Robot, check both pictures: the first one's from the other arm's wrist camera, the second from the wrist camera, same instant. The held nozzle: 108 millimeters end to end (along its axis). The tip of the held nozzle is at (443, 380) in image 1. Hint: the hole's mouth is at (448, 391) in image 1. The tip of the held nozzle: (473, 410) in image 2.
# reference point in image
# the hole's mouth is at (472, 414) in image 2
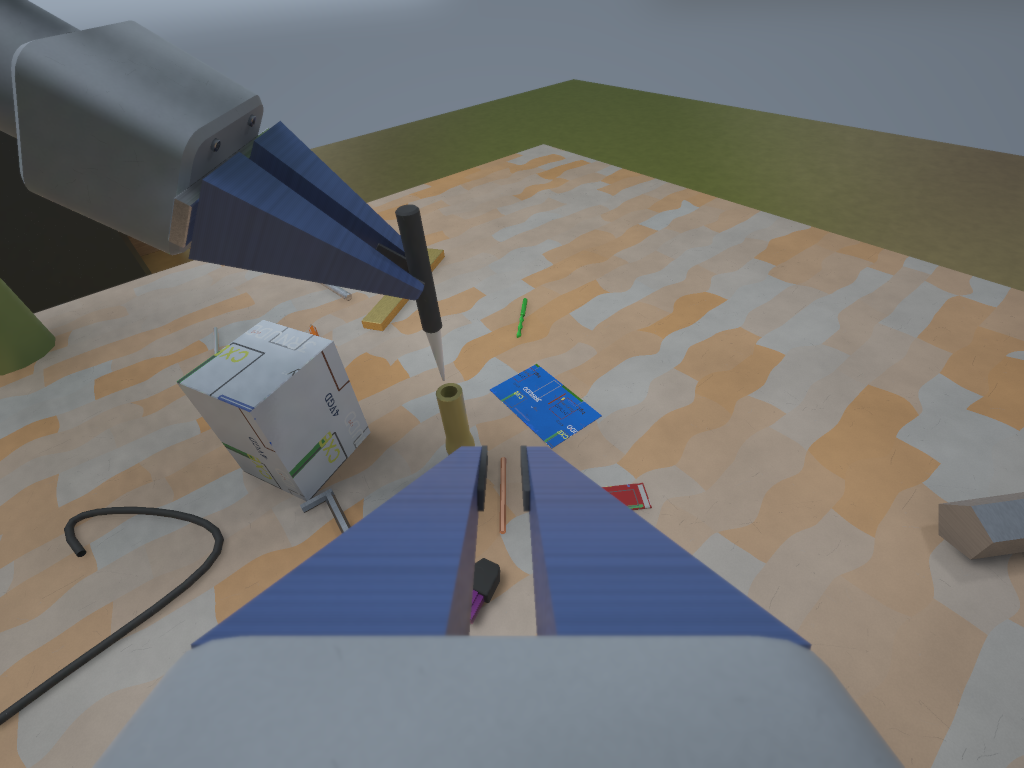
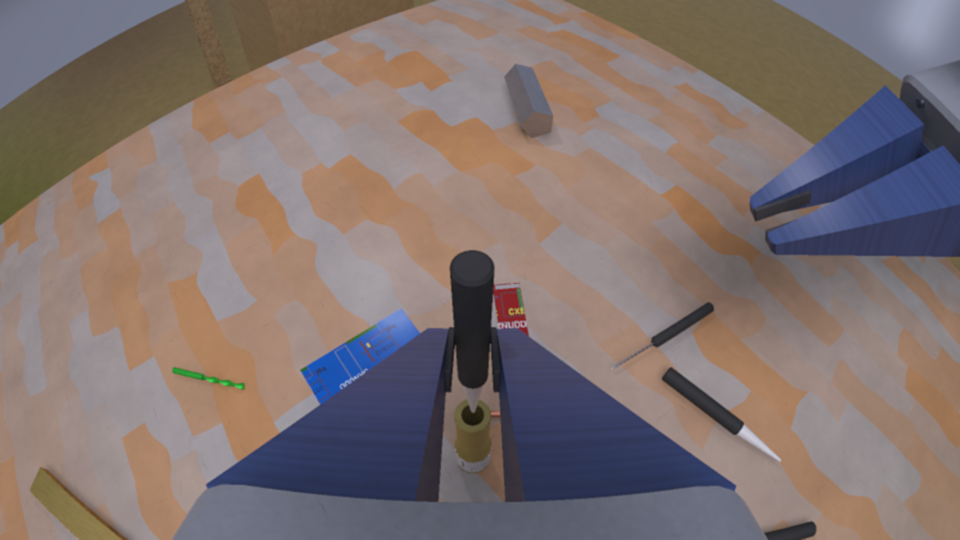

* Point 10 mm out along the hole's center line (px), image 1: (446, 380)
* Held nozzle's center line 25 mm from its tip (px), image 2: (473, 390)
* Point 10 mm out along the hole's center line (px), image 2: (472, 407)
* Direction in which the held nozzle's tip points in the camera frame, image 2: [0.00, 0.60, 0.80]
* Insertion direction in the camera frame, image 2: [0.00, 0.60, 0.80]
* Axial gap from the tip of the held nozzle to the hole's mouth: 10.4 mm
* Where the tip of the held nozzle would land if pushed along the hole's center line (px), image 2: (473, 418)
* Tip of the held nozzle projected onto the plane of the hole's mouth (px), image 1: (446, 392)
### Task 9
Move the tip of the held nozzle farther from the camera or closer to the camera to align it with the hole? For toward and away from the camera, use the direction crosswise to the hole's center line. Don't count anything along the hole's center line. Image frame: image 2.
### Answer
Farther
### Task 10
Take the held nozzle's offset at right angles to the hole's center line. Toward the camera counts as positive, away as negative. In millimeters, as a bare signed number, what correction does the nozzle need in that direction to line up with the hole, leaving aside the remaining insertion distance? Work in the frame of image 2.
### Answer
-1.6
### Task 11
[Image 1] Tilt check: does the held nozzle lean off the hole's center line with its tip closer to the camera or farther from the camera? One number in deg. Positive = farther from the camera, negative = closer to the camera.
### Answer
0
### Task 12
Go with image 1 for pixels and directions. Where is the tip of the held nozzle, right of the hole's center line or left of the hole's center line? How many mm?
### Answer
1.6 mm left
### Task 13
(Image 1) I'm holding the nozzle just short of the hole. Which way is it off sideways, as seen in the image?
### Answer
Left.
